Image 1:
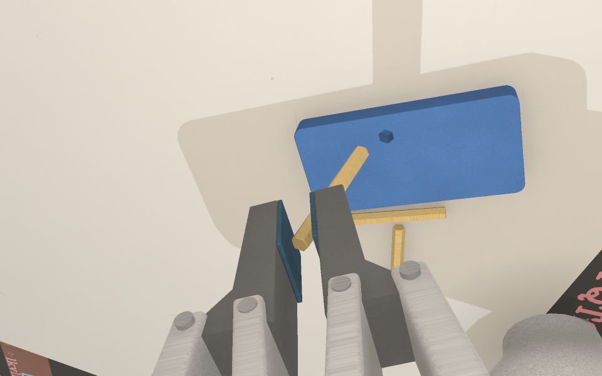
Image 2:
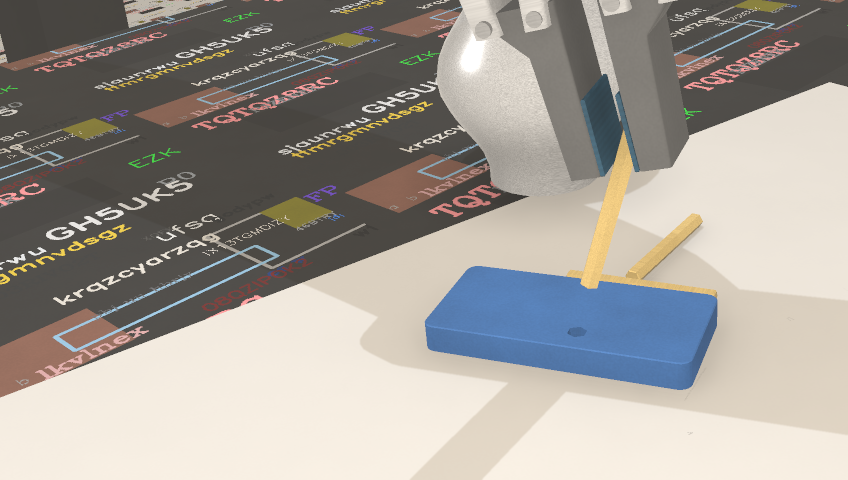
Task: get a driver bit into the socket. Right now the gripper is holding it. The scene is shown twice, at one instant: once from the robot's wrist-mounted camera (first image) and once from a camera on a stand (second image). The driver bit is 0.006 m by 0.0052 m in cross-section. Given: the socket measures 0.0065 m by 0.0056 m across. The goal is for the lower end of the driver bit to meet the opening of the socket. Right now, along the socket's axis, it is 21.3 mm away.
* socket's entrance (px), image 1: (386, 136)
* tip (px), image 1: (361, 151)
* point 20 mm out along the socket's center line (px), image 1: (382, 161)
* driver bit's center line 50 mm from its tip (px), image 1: (302, 239)
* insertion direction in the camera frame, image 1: [0.20, -0.55, 0.81]
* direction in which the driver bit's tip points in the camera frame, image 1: [0.44, -0.57, 0.69]
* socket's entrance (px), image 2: (577, 331)
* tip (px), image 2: (588, 284)
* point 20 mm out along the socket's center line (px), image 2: (574, 276)
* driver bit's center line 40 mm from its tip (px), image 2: (622, 169)
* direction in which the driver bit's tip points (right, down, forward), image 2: [-0.16, 0.84, 0.52]
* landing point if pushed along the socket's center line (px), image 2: (591, 344)
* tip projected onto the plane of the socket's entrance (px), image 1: (367, 125)
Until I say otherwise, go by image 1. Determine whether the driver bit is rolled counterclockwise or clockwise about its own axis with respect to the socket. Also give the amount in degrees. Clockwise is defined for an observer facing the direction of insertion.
counterclockwise, 11°
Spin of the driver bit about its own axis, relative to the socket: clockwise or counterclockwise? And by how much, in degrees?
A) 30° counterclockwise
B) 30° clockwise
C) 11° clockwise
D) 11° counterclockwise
D
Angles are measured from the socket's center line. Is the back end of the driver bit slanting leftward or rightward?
It slants leftward.
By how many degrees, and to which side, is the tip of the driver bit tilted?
14° to the right
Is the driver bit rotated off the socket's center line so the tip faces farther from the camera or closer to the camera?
closer
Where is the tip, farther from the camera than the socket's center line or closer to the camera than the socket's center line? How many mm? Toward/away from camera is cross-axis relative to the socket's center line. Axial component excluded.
closer, 4 mm
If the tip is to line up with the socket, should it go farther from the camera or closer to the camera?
farther
